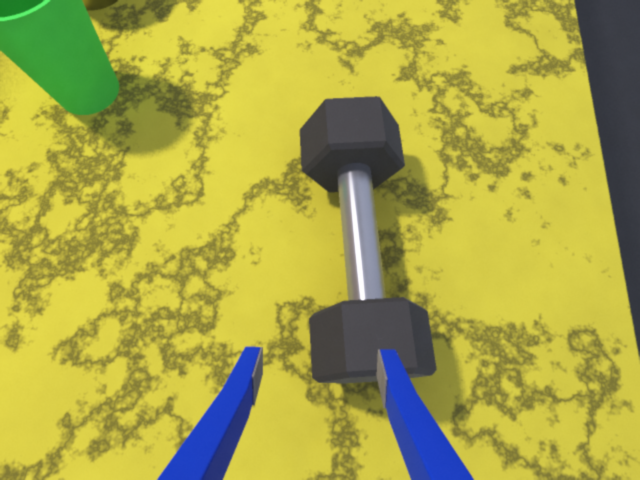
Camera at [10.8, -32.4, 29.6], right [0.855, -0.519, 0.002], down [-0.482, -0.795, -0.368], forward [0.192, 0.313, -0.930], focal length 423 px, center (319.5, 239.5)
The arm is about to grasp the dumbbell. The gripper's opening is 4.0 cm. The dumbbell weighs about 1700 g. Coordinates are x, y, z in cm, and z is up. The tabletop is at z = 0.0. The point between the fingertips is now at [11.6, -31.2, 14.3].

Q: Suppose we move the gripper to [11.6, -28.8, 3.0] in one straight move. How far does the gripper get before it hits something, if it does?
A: About 7.8 cm
